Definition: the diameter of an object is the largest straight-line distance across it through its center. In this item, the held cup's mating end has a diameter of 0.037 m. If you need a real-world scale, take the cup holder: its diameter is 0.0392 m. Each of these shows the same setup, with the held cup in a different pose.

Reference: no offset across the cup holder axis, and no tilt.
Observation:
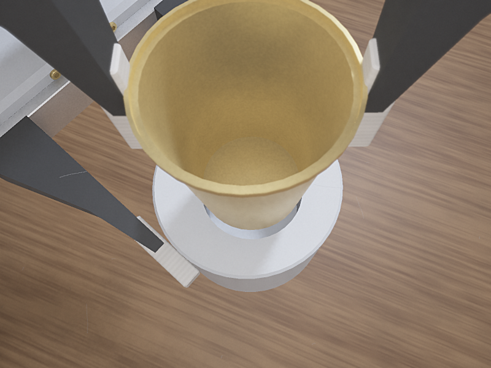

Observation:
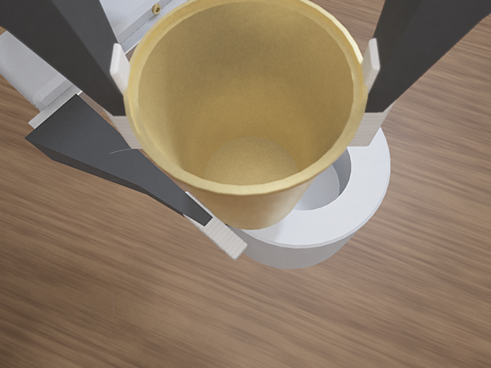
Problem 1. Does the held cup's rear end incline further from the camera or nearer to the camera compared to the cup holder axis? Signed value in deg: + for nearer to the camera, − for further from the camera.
0.0
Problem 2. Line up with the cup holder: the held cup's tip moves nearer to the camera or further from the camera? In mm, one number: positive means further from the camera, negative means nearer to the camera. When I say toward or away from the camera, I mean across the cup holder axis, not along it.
13.5
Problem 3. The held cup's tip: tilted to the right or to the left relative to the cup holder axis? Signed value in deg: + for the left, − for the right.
0.1
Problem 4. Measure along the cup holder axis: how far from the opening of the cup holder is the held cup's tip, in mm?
10.5 mm

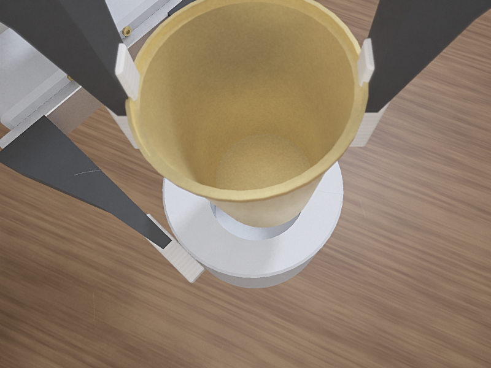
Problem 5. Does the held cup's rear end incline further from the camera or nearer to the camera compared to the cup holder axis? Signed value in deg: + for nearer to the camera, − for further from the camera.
0.5
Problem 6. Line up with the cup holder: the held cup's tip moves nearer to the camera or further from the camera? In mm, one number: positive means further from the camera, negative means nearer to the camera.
0.1
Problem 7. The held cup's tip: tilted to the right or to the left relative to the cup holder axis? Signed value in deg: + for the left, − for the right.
-4.4
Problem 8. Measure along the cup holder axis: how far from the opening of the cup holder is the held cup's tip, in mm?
18.0 mm

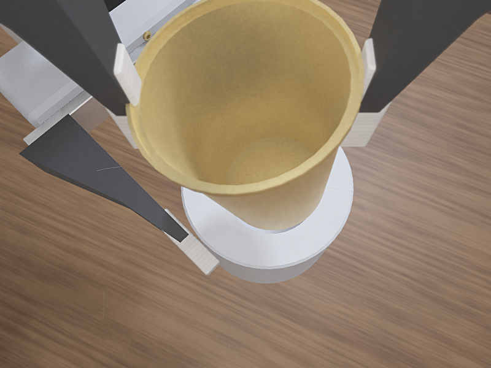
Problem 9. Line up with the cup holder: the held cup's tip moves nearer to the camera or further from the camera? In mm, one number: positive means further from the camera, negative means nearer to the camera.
5.8
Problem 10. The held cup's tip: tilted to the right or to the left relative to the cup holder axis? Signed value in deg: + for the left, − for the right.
-8.8
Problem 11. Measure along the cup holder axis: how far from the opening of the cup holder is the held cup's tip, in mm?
25.7 mm
